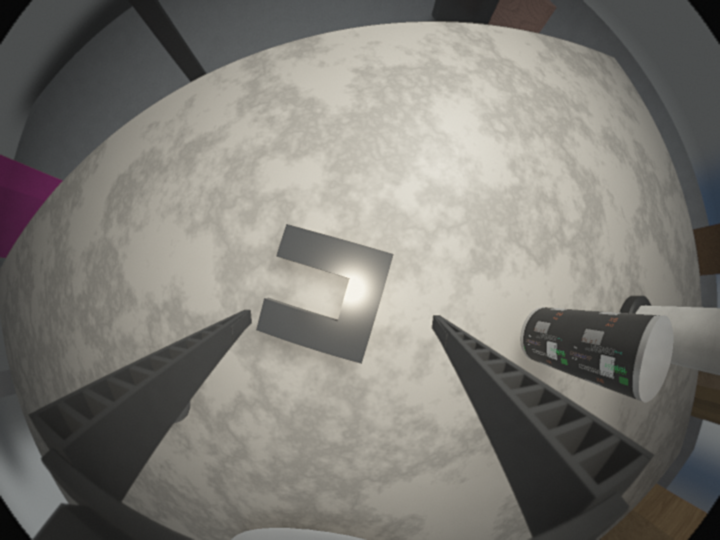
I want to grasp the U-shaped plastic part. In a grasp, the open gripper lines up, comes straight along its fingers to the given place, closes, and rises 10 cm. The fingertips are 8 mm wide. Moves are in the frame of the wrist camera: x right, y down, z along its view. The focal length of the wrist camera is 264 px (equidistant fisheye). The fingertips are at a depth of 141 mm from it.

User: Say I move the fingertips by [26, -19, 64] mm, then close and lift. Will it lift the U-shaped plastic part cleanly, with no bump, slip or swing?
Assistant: Yes.

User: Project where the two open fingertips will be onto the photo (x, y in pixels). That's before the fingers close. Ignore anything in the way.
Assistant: [313, 279] and [441, 281]

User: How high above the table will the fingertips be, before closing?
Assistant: 7 mm
